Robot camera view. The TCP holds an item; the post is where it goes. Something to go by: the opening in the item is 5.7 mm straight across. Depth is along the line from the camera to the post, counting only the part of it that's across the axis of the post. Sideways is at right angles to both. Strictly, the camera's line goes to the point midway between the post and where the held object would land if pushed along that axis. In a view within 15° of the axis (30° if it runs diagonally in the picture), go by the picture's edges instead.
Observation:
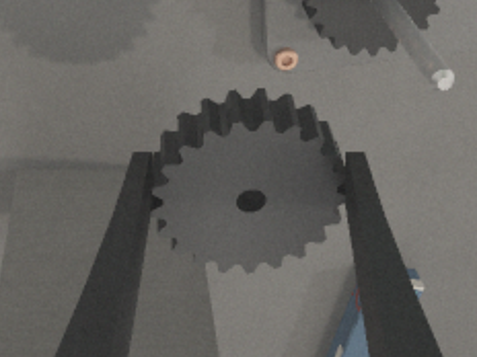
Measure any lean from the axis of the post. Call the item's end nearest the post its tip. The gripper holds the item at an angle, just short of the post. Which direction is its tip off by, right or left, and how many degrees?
Right, 4 degrees
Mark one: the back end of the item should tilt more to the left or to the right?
right
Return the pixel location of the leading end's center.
(245,165)
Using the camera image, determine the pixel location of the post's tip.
(444,83)
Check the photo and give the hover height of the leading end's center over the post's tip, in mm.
3.3 mm
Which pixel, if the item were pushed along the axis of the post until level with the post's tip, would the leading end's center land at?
(243,155)
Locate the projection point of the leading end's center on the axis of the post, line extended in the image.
(451,92)
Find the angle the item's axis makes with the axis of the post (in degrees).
4°
